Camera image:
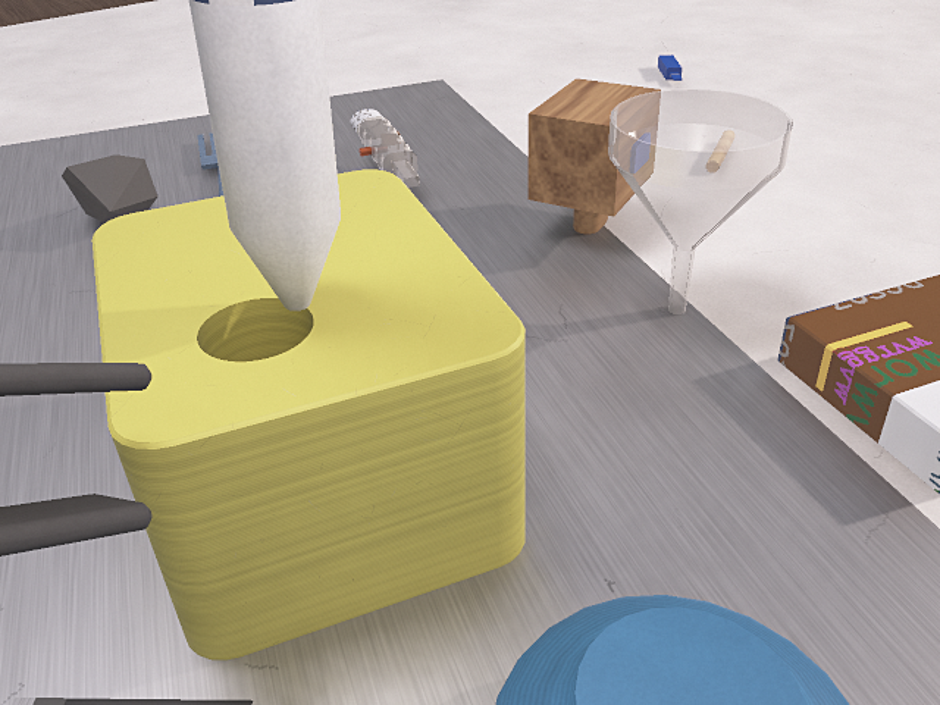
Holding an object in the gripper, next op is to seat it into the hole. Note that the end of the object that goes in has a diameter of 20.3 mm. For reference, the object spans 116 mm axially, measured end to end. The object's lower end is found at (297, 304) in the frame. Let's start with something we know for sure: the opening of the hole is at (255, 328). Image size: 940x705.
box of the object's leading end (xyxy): [284, 297, 310, 310]
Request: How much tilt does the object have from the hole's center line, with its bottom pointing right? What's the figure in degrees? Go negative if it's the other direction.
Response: -2
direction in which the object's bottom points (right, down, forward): [0.00, 0.82, 0.57]
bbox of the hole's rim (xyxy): [196, 297, 313, 361]
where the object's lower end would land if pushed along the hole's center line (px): (297, 305)
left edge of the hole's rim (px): (196, 338)
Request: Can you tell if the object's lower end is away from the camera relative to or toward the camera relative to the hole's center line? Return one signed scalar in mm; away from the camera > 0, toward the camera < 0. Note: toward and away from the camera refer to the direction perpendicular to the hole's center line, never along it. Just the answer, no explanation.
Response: 6
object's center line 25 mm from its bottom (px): (280, 184)
